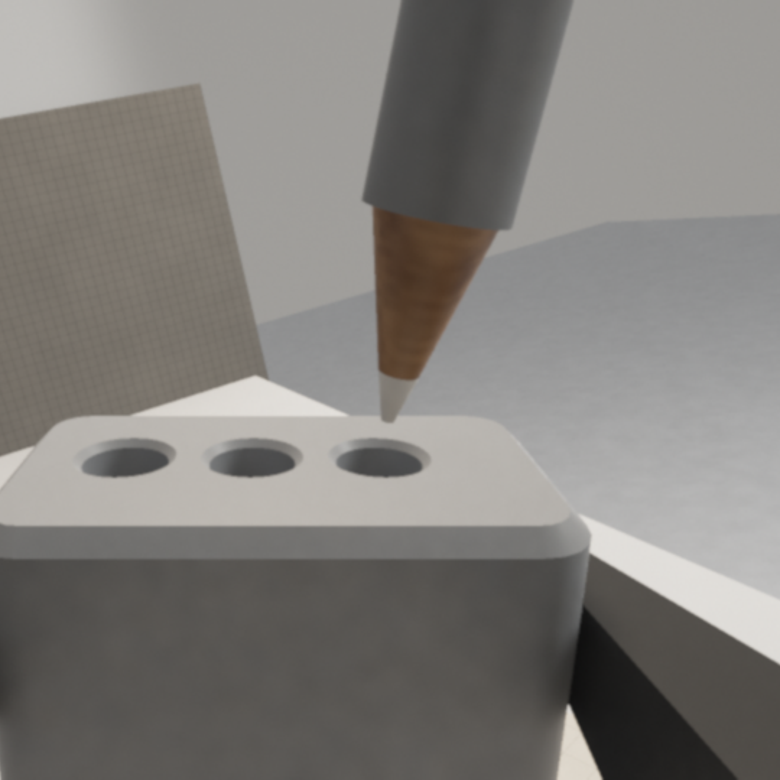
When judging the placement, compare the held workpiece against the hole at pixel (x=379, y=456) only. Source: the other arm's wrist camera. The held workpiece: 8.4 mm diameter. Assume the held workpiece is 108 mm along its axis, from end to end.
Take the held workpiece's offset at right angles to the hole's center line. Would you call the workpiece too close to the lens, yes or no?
Yes
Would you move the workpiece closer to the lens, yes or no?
No
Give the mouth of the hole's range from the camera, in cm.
8.3 cm
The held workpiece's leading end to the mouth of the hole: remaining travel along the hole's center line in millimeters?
16.0 mm
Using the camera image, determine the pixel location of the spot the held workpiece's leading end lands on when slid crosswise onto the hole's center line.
(385, 311)
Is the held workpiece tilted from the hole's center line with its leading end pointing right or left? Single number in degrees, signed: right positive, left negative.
-9.6
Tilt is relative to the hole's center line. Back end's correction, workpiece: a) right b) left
b
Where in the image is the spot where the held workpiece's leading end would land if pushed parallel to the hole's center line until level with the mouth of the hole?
(377, 643)
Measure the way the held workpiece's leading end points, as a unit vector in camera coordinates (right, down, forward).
[-0.16, 0.92, 0.35]
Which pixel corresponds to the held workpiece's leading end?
(387, 420)
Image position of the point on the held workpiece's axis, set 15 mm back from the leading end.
(446, 169)
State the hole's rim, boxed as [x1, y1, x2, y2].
[336, 440, 423, 474]
